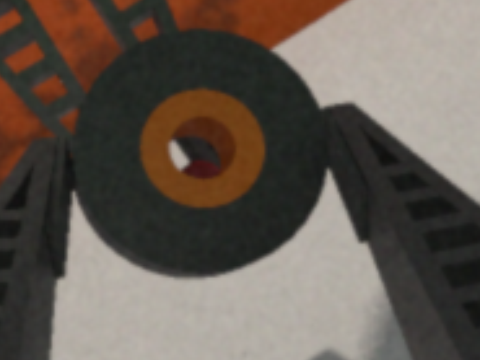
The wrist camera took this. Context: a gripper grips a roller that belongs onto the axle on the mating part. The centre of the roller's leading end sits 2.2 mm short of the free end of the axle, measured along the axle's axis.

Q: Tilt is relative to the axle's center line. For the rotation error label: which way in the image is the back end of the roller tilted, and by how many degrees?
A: Right, 6°
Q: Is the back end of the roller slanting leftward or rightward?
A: It slants rightward.
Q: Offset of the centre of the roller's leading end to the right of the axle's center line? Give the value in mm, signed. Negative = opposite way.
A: -1.8
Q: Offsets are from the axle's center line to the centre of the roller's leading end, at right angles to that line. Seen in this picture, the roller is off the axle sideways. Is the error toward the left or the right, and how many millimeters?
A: Toward the left, 1.8 mm
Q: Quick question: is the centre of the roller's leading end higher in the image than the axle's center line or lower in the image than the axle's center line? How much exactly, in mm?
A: Higher, 3.3 mm
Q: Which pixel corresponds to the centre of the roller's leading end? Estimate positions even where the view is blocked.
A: [190, 164]
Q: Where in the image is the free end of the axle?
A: [200, 183]
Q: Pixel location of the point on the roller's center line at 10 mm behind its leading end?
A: [198, 153]
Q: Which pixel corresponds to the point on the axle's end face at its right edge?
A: [221, 183]
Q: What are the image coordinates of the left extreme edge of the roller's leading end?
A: [70, 161]
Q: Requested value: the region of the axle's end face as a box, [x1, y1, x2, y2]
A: [180, 164, 221, 203]
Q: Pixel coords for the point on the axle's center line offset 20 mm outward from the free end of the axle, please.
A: [205, 166]
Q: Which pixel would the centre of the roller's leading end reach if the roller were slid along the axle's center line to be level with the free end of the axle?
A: [190, 166]
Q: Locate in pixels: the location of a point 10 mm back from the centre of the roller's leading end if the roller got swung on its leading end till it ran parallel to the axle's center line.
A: [192, 154]
